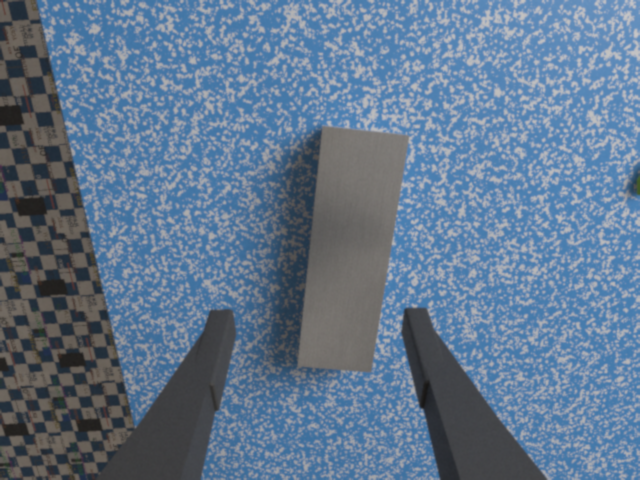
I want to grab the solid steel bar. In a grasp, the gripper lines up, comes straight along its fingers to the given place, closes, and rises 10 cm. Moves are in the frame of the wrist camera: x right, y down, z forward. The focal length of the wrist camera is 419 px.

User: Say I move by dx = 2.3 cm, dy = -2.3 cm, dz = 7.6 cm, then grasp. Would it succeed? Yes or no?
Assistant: Yes

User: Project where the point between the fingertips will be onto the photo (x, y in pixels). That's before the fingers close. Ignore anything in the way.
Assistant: (360, 253)

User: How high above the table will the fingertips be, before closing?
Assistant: 1.5 cm

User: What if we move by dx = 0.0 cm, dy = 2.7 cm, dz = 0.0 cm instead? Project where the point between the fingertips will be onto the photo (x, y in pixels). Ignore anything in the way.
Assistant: (318, 393)

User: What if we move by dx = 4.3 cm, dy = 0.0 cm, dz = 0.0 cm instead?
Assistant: (432, 321)

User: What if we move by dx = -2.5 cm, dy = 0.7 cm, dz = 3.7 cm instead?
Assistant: (265, 320)

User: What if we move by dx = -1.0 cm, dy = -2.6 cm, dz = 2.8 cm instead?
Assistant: (295, 250)
